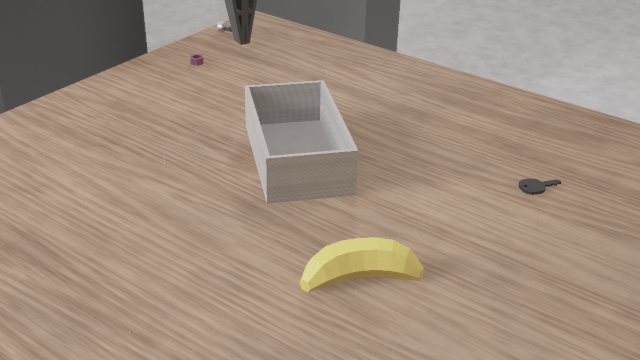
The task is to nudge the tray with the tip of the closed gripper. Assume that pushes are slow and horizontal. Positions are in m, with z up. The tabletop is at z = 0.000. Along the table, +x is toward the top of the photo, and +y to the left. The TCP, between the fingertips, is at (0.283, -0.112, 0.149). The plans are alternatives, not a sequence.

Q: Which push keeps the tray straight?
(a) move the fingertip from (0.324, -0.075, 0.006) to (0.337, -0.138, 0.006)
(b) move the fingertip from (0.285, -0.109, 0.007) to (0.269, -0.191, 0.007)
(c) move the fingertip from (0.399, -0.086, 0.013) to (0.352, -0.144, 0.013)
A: (a)

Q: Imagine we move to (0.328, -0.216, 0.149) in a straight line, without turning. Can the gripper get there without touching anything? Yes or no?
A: Yes

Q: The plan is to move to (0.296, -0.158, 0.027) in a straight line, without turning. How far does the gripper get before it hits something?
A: All the way

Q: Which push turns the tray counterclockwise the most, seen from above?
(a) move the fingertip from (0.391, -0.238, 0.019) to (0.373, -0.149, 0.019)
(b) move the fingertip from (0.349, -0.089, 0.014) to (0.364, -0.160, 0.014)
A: (a)

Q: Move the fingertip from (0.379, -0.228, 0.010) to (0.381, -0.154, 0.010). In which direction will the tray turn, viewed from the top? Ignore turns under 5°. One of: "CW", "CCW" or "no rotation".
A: CCW

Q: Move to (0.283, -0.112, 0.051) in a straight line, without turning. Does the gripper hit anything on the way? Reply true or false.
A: false

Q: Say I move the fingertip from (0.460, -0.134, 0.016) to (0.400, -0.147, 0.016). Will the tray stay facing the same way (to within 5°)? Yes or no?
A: Yes

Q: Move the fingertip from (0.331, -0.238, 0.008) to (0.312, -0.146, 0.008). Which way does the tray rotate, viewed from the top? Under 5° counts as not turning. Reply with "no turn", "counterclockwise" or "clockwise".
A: clockwise
